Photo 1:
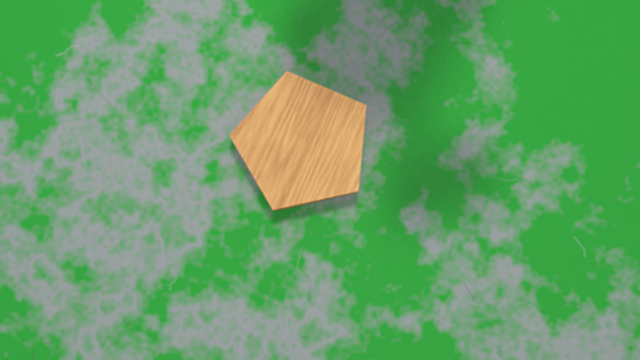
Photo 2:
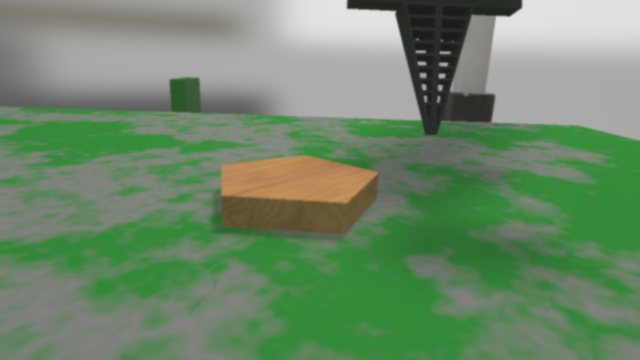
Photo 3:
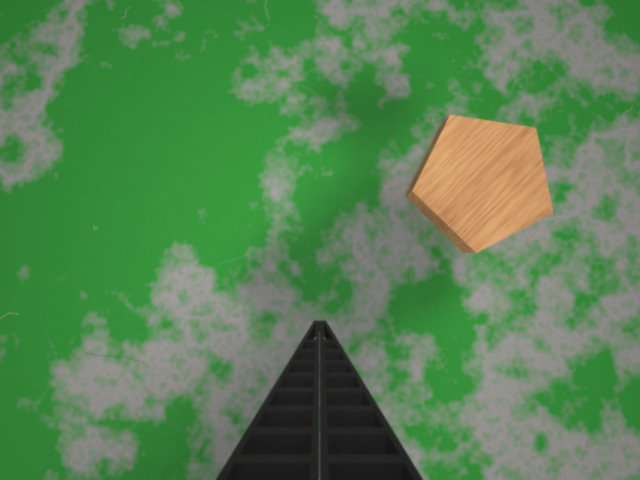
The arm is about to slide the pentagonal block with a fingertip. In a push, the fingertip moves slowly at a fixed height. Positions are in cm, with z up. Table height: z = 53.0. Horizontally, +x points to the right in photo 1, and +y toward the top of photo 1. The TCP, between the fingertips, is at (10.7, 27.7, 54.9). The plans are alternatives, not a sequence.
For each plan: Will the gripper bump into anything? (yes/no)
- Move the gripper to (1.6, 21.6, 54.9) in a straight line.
no
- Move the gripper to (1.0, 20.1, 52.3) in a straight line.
yes
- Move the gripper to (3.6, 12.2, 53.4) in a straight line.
yes
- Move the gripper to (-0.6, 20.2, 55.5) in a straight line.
no
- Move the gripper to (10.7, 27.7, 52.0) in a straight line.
yes
